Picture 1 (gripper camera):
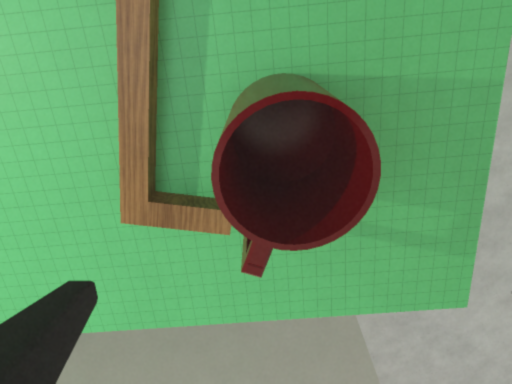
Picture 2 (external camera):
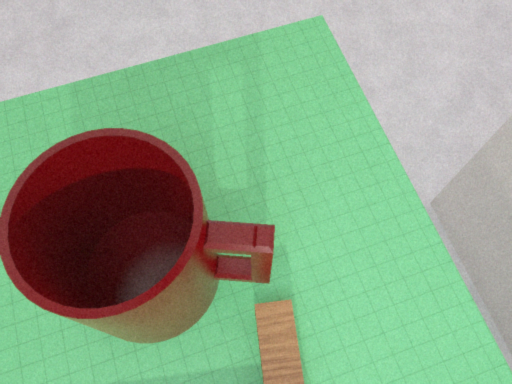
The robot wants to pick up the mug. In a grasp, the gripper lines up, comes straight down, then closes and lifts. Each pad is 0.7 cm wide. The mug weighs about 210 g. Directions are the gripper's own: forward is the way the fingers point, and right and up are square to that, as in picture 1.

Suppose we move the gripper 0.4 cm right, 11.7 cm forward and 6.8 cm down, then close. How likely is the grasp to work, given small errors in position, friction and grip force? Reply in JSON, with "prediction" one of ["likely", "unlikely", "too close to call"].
{"prediction": "too close to call"}
